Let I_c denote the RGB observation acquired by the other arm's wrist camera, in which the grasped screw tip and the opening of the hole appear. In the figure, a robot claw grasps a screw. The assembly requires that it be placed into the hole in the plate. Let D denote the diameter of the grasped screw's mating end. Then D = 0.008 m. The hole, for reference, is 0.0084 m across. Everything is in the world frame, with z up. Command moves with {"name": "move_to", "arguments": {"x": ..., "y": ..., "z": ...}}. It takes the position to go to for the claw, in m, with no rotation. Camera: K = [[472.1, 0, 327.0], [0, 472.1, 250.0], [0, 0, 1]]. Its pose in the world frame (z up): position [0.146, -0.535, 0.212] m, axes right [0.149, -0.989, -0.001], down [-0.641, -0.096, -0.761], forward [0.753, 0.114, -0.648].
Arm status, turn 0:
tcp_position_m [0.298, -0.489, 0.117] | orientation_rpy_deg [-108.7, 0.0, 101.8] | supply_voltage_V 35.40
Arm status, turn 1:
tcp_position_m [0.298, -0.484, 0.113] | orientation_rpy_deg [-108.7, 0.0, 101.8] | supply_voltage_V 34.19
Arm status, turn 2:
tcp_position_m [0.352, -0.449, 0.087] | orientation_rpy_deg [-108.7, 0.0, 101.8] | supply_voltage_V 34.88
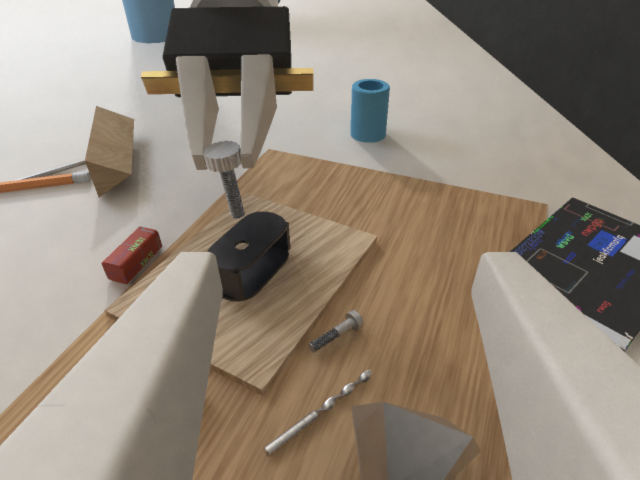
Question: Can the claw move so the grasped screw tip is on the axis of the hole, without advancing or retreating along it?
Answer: {"name": "move_to", "arguments": {"x": 0.349, "y": -0.449, "z": 0.087}}

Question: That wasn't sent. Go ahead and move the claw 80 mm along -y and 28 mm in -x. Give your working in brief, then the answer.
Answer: Now at [0.352, -0.449, 0.087]
Move by [-0.028, -0.080, 0.000]
x: 0.352 - 0.028 = 0.324
y: -0.449 - 0.080 = -0.529
z: 0.087 + 0.000 = 0.087
=> {"name": "move_to", "arguments": {"x": 0.324, "y": -0.529, "z": 0.087}}
